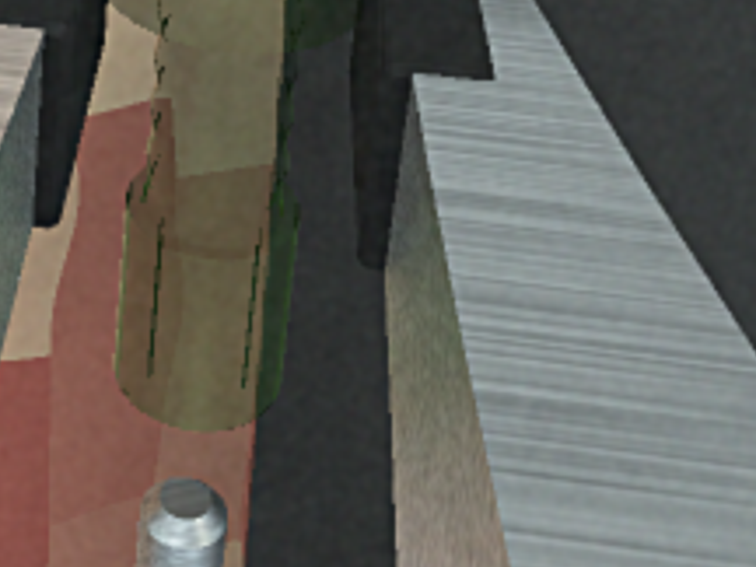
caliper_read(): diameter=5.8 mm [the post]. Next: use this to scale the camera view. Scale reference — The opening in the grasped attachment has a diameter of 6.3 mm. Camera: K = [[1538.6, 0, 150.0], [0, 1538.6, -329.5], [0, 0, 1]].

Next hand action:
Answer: It's lined up and straight, so push it straight on.
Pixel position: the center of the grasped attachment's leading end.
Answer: [197, 371]
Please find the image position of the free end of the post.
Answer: [185, 498]
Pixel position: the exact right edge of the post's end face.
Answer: [211, 501]
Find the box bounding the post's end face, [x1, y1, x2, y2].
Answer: [159, 477, 211, 519]
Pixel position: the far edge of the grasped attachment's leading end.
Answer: [202, 314]
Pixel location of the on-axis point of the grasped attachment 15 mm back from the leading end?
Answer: [216, 169]
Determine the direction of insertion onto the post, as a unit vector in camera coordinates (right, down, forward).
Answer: [-0.07, 0.95, 0.29]
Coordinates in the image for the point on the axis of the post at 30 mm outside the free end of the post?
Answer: [224, 99]
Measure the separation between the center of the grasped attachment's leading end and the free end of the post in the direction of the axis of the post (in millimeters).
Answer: 10
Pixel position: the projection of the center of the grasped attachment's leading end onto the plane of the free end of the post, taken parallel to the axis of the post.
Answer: [185, 497]
